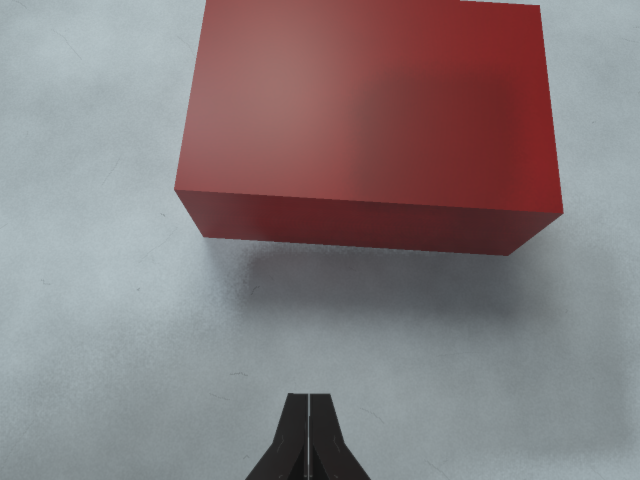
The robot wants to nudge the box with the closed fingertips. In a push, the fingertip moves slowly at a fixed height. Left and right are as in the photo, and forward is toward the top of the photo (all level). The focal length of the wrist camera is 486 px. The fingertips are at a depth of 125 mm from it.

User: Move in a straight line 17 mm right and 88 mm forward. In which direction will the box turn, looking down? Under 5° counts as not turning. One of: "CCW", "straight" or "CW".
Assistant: straight

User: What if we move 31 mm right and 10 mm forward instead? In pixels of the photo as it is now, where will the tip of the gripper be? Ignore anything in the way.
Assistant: [427, 390]

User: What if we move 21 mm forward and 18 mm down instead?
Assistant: [309, 354]

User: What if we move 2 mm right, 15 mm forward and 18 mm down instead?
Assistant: [316, 373]

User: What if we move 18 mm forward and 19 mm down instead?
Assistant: [309, 364]

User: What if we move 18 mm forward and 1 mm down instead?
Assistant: [309, 360]

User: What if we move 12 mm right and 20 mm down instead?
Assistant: [350, 427]
